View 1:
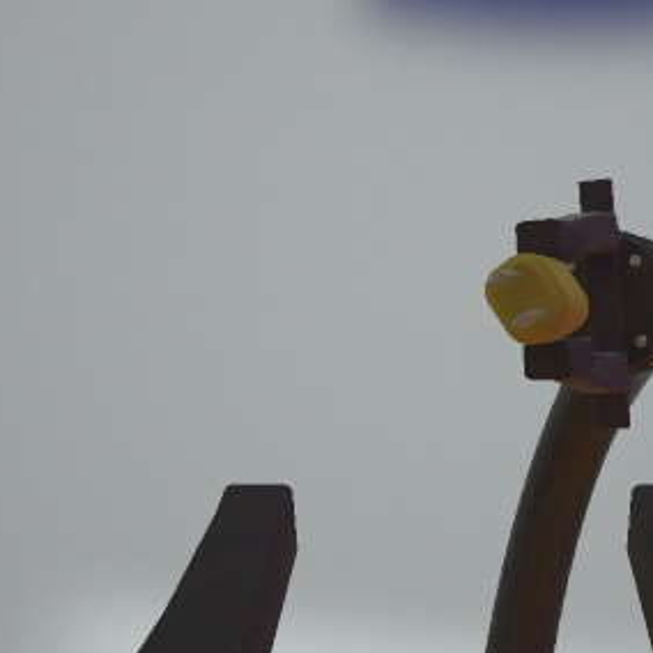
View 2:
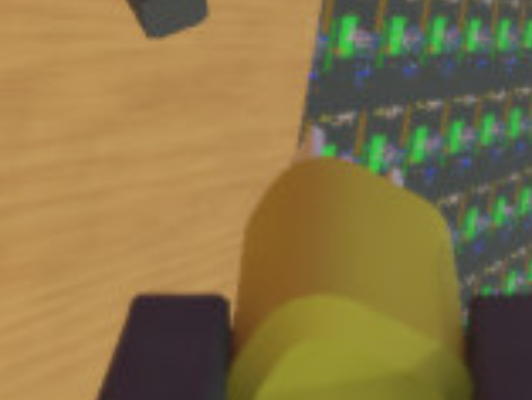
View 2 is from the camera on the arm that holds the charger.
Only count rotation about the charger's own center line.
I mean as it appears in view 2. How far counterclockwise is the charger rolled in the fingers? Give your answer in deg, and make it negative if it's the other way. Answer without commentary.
-31
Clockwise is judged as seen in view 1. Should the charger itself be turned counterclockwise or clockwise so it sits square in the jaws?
clockwise
